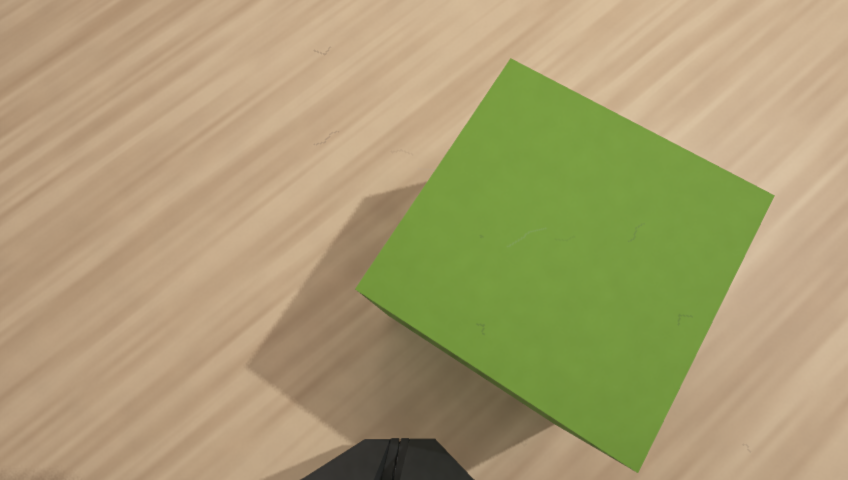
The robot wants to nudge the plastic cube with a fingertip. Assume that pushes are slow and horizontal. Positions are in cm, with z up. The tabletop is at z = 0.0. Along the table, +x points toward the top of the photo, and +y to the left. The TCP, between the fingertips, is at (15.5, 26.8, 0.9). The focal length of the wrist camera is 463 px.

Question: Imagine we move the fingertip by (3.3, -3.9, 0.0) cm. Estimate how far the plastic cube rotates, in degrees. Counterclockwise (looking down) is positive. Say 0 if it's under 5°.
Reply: 38
